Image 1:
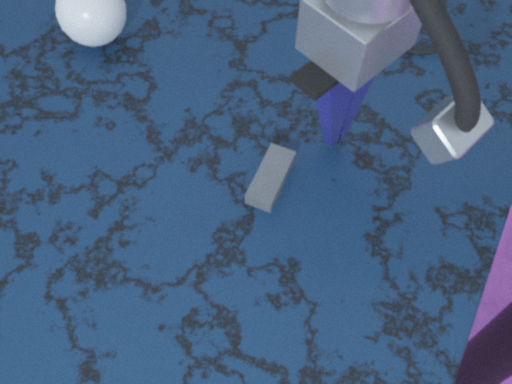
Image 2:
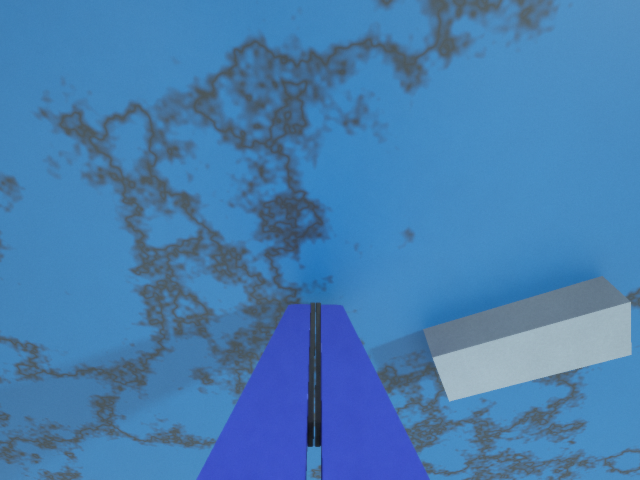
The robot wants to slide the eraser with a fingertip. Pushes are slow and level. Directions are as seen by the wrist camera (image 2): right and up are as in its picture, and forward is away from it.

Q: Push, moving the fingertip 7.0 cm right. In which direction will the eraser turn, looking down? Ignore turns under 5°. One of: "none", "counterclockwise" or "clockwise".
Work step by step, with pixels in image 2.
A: The push goes from [315, 314] to [572, 312].
In image 2, it goes mostly right.
The center of mass is at [522, 341].
The push's line passes above the center of mass.
Pushing right, above the center of mass, turns it clockwise.
Answer: clockwise
